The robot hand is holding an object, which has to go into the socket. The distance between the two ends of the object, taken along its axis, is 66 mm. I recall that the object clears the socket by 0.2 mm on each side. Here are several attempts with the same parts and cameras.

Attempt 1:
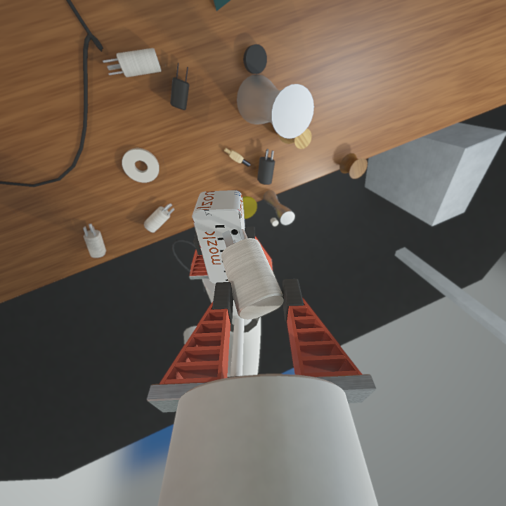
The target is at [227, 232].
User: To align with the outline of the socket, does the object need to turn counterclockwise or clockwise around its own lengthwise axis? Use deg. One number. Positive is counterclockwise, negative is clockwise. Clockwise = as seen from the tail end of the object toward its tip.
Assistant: -18
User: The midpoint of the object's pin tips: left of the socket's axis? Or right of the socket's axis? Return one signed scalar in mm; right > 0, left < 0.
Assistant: +6.1
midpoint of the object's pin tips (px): [234, 233]
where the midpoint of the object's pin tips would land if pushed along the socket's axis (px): [234, 232]

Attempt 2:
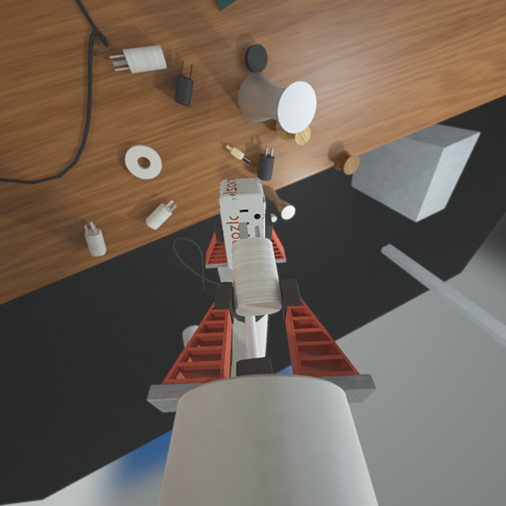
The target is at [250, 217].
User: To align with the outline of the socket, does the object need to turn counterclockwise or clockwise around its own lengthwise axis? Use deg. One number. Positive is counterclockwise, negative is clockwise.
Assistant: -1
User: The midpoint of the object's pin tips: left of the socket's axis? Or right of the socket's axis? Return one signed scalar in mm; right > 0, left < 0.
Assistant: -1.6
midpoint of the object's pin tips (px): [249, 227]
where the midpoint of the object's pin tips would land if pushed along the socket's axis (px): [248, 216]

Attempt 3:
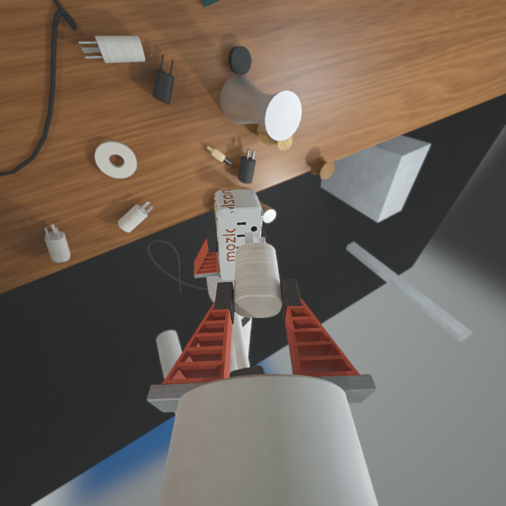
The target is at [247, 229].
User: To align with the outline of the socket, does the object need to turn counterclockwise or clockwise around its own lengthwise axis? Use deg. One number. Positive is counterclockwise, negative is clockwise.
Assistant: -2
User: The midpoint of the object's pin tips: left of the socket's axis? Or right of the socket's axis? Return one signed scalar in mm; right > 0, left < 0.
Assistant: +4.1
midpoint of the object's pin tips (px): [254, 238]
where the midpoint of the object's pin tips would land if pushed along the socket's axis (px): [253, 232]

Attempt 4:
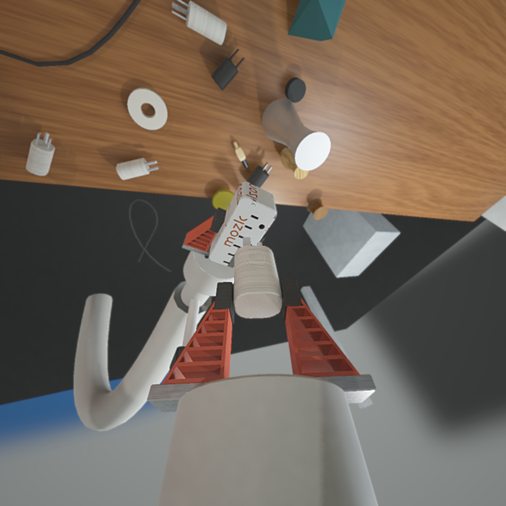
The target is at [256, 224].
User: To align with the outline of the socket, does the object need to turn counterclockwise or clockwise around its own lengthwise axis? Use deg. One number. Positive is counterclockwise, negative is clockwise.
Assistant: -25
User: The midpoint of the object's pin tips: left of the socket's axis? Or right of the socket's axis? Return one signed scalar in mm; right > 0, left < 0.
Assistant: -4.2
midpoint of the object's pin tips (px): [252, 243]
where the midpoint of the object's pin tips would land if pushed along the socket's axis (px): [251, 226]

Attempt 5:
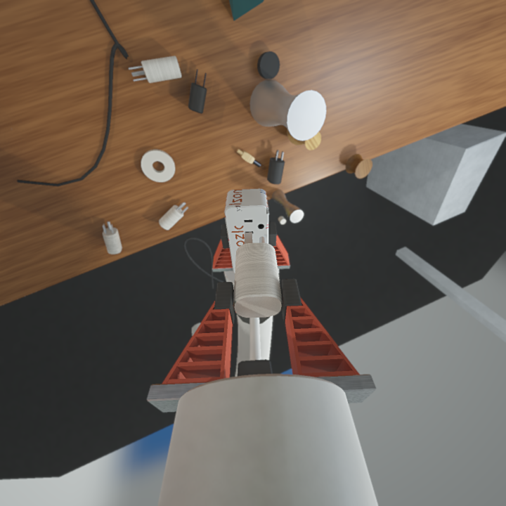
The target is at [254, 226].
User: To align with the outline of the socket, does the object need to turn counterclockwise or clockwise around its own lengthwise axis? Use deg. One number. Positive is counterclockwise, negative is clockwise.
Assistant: 0
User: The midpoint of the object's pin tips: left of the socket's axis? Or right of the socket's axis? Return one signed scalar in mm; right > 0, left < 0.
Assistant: 0.0
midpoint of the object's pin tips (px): [254, 238]
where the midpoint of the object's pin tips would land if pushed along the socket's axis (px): [254, 226]

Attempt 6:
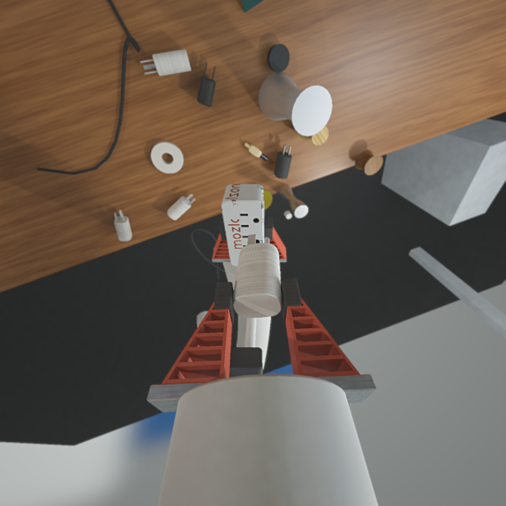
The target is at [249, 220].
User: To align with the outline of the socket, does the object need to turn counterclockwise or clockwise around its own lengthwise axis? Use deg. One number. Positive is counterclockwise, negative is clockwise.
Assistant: -10
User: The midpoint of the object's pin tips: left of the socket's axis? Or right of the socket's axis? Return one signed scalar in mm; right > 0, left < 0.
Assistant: +9.8
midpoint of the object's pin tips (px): [259, 240]
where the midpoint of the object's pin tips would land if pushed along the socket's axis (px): [260, 220]

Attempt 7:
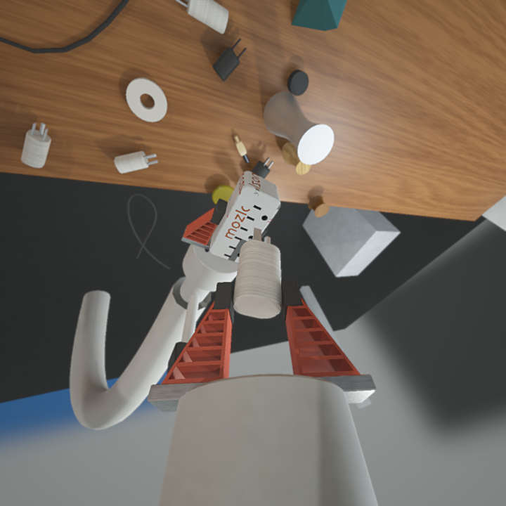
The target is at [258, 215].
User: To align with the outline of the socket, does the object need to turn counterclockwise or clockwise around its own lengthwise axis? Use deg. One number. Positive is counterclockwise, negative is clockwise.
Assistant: -9
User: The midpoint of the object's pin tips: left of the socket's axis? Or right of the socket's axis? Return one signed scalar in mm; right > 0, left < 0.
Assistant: +0.3
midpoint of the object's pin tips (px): [260, 236]
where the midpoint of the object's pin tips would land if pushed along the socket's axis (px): [259, 219]

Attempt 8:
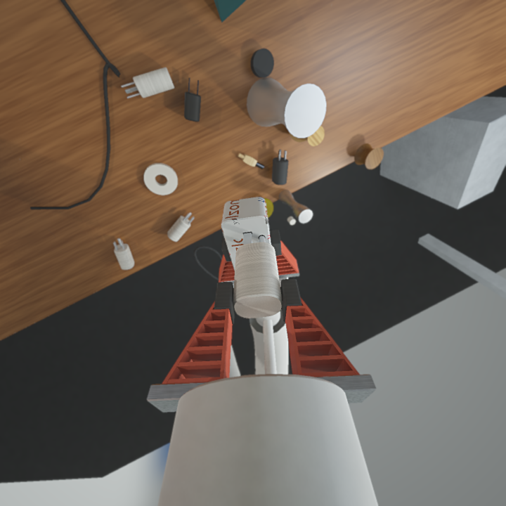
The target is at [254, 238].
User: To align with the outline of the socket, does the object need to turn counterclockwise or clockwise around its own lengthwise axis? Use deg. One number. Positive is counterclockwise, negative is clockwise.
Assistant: 0
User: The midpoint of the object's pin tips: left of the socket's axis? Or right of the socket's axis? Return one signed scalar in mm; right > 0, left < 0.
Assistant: 0.0
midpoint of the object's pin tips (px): [254, 238]
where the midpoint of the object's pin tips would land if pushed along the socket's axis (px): [254, 238]
